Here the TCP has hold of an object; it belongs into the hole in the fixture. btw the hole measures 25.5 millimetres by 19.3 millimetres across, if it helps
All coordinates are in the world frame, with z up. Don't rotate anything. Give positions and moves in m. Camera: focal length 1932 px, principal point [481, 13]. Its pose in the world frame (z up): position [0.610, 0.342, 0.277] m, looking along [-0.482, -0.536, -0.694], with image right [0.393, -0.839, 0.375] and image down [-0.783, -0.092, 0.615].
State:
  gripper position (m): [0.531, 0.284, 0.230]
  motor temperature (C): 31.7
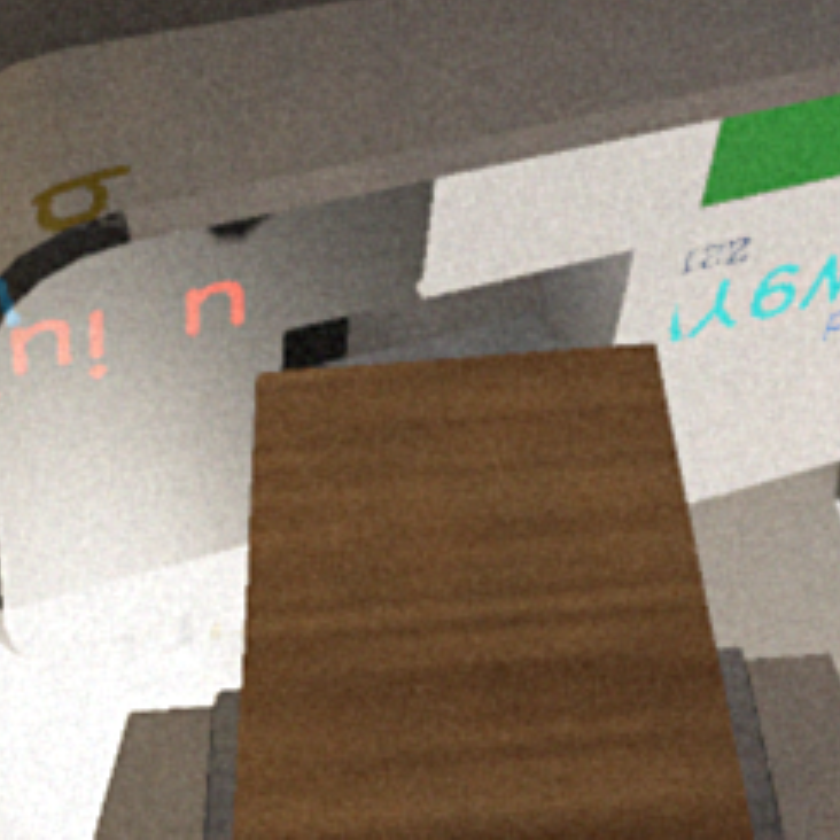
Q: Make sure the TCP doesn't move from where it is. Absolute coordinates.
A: [0.531, 0.284, 0.230]
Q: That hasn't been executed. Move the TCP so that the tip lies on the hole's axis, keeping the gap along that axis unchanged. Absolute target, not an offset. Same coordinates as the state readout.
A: [0.524, 0.276, 0.230]
